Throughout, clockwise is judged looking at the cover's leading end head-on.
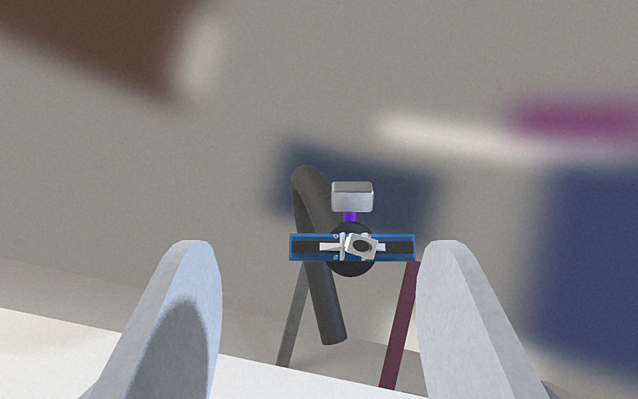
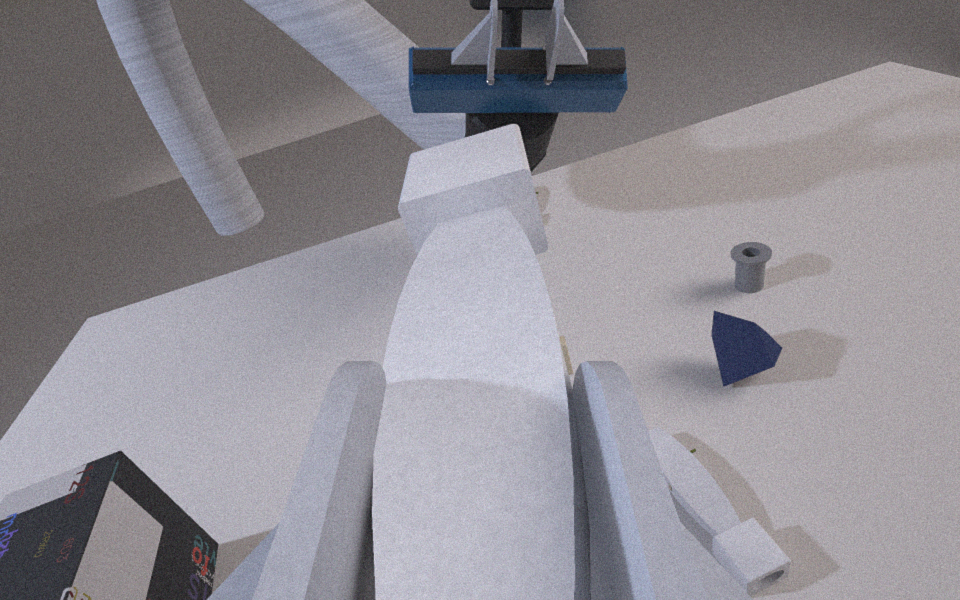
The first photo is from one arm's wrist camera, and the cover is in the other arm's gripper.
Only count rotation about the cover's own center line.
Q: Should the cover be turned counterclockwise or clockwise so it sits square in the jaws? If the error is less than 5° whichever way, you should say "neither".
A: Counterclockwise

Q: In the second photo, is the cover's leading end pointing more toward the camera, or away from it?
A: Away

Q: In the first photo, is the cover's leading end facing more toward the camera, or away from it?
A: Toward
